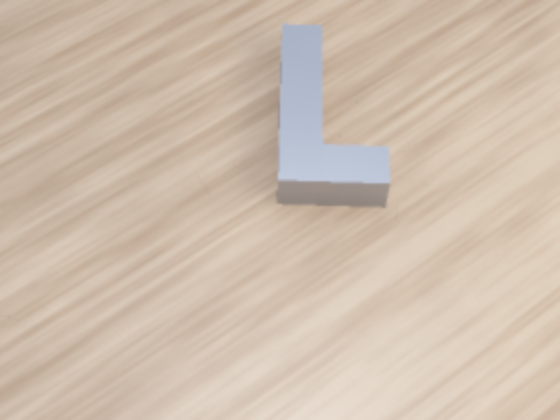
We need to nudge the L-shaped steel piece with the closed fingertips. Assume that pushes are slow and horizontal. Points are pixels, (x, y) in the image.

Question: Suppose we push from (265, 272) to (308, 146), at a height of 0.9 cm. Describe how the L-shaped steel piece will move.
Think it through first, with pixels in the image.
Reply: In the image, it goes mostly up.
The center of mass is at (313, 126).
The push's line passes through the center of mass.
Pushing up, through the center of mass, slides it with almost no turn.
Answer: It slides along with almost no turn.
